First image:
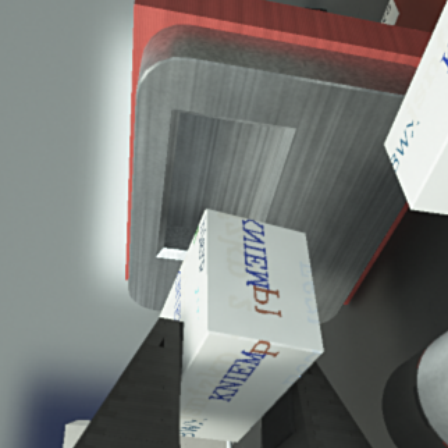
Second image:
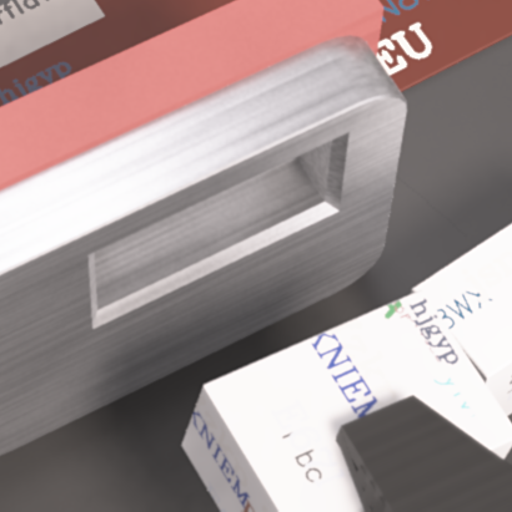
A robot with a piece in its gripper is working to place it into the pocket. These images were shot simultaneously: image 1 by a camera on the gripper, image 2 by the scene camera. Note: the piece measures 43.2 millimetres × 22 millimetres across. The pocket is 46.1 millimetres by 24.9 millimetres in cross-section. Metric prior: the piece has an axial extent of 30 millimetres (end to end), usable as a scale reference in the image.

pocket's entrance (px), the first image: (217, 201)
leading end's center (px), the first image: (222, 284)
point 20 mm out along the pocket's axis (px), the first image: (216, 257)
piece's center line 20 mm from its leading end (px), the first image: (224, 355)
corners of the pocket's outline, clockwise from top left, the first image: (179, 117), (285, 134), (244, 262), (163, 253)
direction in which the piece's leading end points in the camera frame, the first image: [-0.03, -0.83, 0.56]
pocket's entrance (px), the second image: (219, 232)
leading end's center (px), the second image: (301, 366)
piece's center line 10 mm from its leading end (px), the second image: (331, 414)
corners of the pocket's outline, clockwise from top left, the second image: (99, 255), (338, 142), (330, 210), (102, 319)
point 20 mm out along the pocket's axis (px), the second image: (275, 324)
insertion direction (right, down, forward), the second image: [-0.47, -0.77, 0.44]
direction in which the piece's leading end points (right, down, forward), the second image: [-0.48, -0.77, 0.41]
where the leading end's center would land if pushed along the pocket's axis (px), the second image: (220, 235)
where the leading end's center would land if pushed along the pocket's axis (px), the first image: (222, 201)
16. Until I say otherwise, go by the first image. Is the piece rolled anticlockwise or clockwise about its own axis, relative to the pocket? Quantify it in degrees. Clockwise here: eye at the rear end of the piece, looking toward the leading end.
9.6 deg clockwise
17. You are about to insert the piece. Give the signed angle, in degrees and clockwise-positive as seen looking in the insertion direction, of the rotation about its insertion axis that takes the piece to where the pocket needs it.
-9.6°
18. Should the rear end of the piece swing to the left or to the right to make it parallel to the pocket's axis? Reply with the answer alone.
left
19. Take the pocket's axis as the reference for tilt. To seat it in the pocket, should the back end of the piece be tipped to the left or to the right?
left
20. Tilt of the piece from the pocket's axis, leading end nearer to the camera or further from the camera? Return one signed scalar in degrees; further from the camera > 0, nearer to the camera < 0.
0.7
